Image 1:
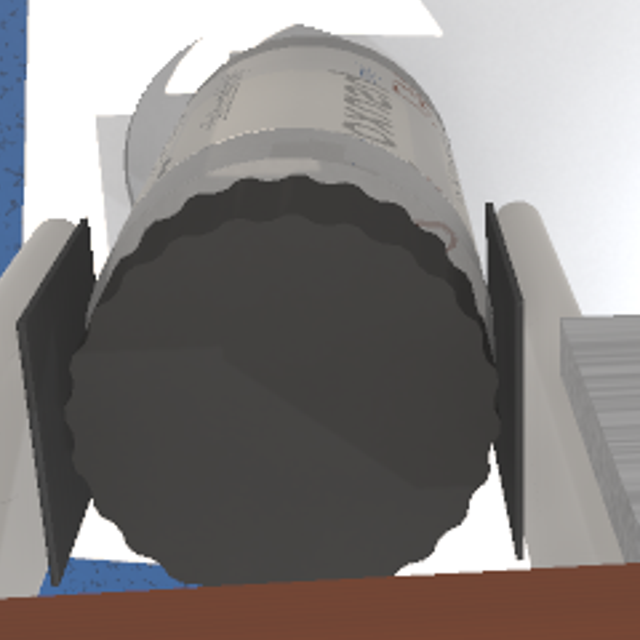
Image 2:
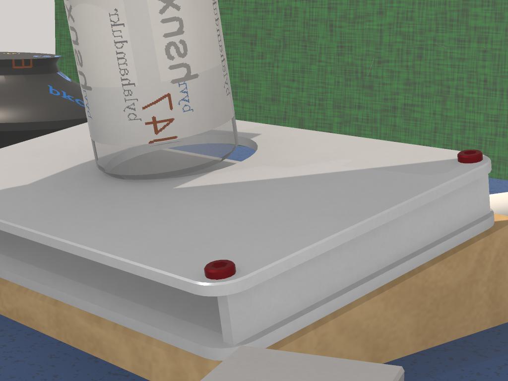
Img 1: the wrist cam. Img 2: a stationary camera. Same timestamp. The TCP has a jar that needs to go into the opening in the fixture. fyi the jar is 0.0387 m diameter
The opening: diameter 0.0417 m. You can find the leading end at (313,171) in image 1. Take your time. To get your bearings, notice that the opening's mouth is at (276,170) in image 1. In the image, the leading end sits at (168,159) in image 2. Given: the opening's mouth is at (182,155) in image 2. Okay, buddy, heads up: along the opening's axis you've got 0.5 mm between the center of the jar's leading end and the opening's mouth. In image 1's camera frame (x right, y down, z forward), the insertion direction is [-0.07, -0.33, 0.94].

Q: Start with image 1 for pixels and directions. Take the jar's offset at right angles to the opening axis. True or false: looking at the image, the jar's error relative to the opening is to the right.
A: True
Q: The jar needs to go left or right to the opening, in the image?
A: Left
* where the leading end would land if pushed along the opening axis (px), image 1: (313,170)
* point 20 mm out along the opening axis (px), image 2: (171,84)
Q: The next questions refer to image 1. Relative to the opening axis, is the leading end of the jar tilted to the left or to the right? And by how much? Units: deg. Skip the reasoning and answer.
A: left, 1°
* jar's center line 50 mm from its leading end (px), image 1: (299,301)
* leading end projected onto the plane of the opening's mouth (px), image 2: (169,160)
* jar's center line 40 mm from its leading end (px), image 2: (143,11)
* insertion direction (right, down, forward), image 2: [0.12, 0.95, 0.30]
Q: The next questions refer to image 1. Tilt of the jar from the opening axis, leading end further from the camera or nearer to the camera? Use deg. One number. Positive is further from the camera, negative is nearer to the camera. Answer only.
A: 0
